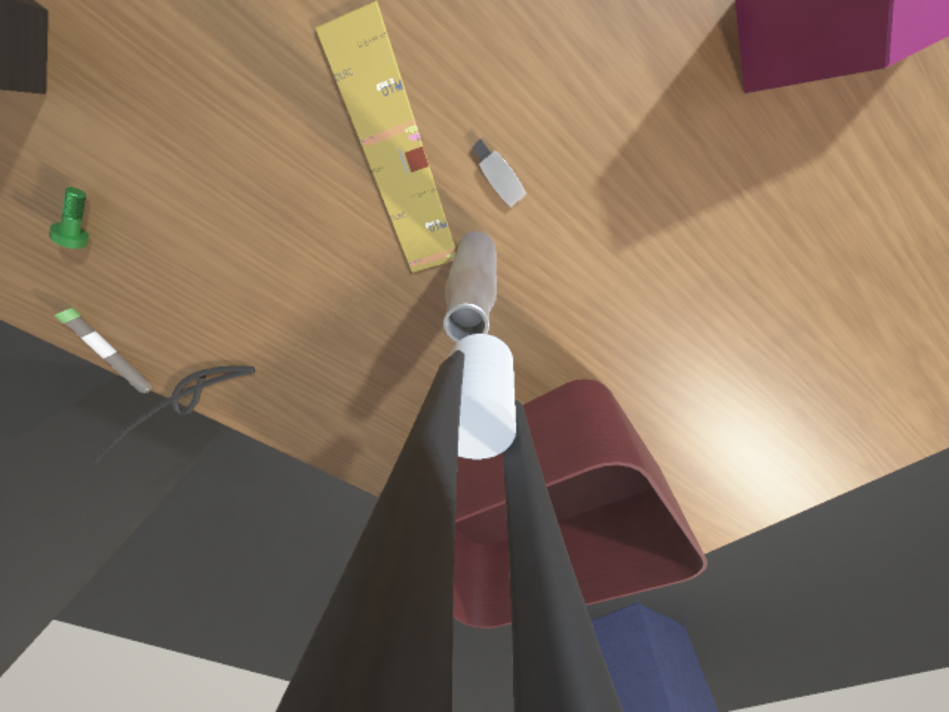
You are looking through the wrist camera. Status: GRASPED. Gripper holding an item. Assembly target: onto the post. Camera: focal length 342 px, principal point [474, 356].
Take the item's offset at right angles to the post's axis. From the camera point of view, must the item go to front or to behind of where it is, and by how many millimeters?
To front, 2.7 mm
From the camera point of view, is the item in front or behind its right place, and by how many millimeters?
Behind, 2.7 mm
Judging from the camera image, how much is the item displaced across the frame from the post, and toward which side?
6.3 mm toward the right
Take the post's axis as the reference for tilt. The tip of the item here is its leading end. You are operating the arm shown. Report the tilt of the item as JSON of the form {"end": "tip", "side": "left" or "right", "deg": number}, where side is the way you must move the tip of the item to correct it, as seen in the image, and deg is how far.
{"end": "tip", "side": "left", "deg": 1.8}
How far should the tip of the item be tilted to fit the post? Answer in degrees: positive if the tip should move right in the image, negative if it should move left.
-1.8°
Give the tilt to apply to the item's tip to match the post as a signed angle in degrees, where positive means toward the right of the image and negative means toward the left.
-1.8°
